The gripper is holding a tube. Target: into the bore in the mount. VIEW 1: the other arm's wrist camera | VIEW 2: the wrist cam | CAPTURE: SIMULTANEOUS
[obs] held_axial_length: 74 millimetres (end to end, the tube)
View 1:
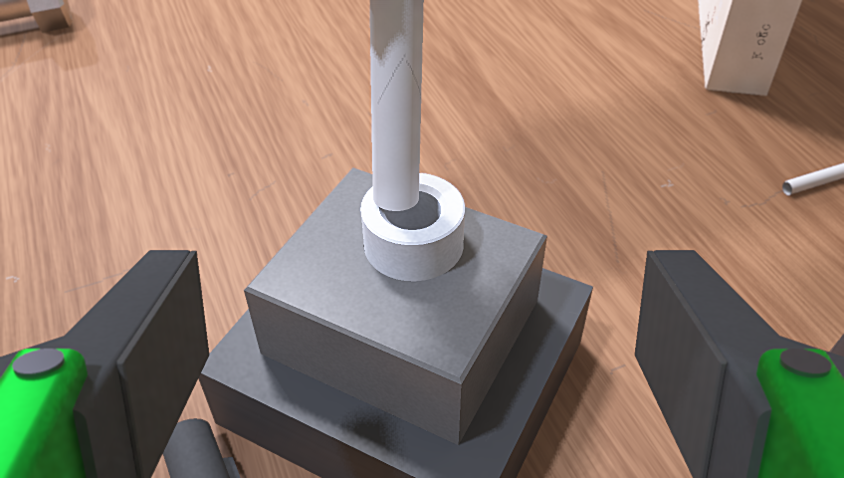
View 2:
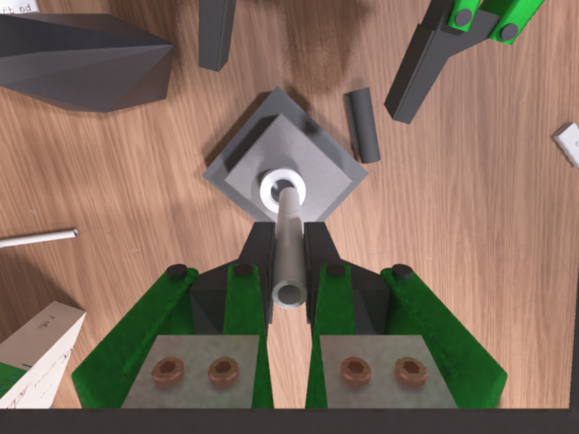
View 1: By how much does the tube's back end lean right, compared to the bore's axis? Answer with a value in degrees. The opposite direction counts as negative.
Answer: 2
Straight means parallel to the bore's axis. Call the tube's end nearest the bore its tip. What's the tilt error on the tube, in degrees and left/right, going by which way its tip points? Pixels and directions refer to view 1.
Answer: 2° left
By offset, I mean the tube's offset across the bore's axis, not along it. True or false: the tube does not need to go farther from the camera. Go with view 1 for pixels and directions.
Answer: True
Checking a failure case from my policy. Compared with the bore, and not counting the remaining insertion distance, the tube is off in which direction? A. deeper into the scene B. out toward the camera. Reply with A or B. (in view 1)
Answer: A
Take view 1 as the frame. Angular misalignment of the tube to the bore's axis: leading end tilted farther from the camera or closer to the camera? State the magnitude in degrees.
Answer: Closer, 9 degrees
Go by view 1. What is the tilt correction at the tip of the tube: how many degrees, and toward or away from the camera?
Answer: 9° away from the camera
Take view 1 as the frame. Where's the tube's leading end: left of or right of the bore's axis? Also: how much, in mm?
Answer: Left, 3.3 mm
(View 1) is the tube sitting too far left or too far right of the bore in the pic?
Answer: too far left
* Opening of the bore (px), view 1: (412, 205)
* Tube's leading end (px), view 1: (395, 197)
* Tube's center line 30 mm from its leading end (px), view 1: (396, 56)
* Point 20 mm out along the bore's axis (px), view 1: (410, 125)
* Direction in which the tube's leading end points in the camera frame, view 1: [-0.02, 0.80, 0.60]
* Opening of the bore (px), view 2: (282, 191)
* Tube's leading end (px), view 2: (289, 196)
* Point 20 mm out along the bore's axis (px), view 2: (285, 200)
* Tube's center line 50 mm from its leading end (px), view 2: (289, 249)
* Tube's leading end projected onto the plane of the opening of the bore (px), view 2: (289, 196)
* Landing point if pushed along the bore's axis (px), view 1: (396, 201)
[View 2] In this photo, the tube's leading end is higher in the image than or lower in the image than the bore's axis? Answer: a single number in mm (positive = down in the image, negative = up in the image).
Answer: 2.2
